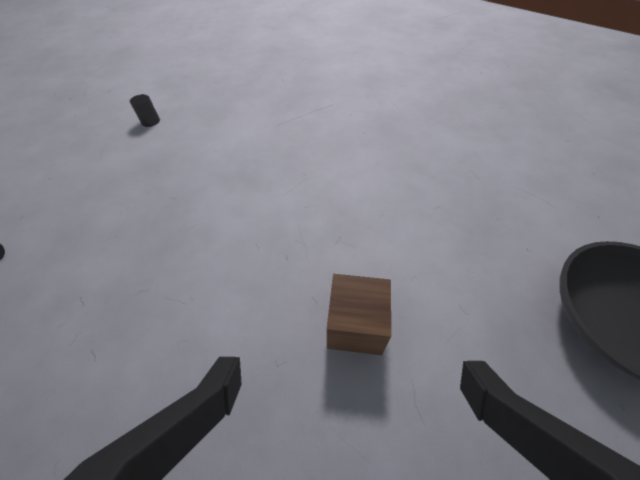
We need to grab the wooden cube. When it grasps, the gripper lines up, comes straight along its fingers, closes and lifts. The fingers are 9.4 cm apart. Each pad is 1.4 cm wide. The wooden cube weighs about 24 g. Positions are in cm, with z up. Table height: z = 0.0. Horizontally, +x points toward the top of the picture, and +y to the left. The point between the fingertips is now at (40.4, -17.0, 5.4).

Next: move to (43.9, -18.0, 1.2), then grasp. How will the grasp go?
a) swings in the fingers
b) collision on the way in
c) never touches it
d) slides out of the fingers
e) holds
e

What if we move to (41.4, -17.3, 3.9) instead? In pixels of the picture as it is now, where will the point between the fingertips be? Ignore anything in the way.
(352, 358)

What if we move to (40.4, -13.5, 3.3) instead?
(274, 383)

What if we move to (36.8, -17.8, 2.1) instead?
(368, 477)

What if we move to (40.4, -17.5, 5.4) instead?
(361, 372)

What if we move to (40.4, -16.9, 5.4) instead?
(347, 371)

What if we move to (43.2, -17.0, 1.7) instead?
(343, 337)

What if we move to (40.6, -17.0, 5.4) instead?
(349, 368)
